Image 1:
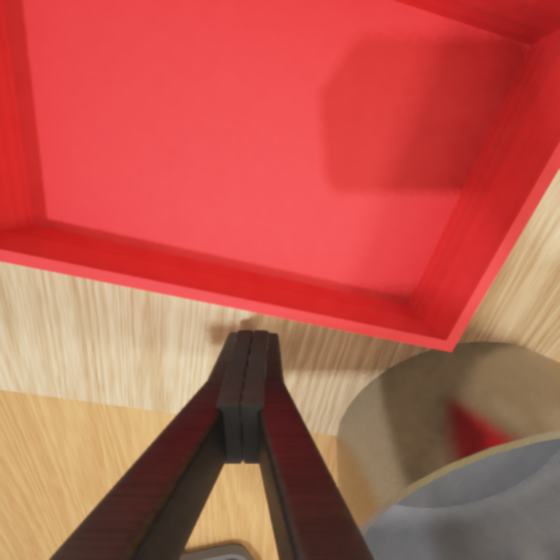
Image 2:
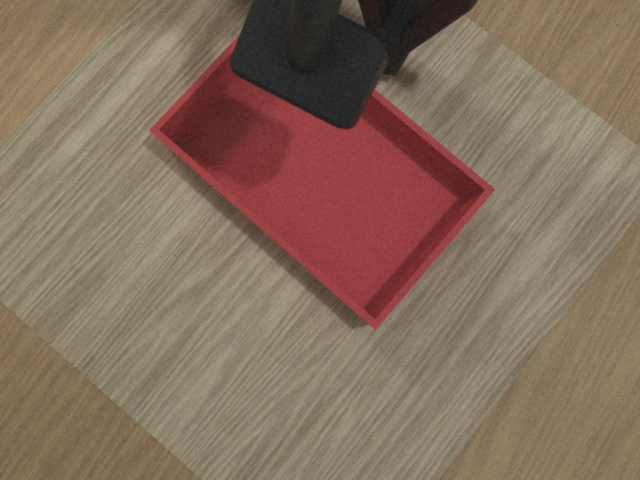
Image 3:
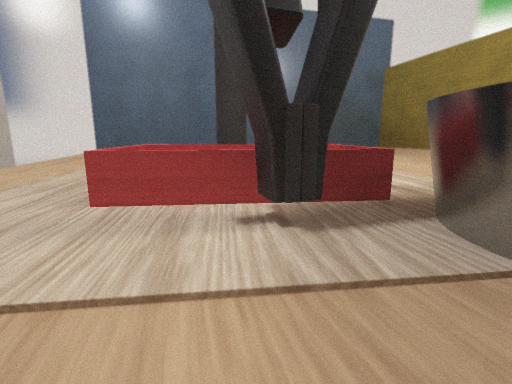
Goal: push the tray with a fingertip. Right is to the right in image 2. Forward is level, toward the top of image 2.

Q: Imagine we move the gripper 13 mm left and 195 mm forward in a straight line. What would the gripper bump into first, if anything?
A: The pan
